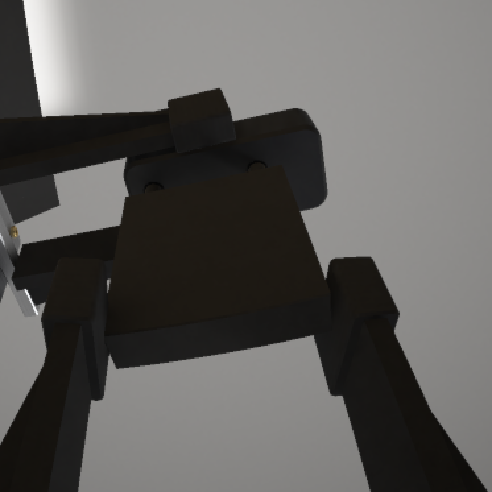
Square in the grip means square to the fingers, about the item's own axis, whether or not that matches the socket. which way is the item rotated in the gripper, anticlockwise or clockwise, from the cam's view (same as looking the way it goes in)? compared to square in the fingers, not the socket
anticlockwise
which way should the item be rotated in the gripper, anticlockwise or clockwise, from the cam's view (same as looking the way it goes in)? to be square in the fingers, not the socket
clockwise
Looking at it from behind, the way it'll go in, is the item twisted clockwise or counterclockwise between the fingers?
counterclockwise
